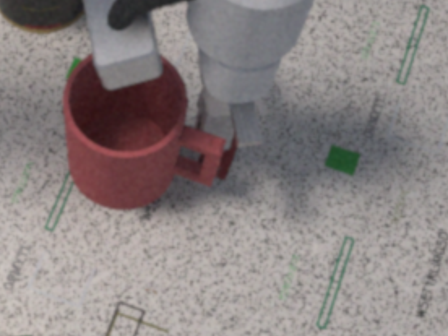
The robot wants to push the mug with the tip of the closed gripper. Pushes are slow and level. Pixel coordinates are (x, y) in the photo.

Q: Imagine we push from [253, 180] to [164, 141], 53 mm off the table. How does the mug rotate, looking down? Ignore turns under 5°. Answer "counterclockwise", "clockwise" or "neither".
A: neither
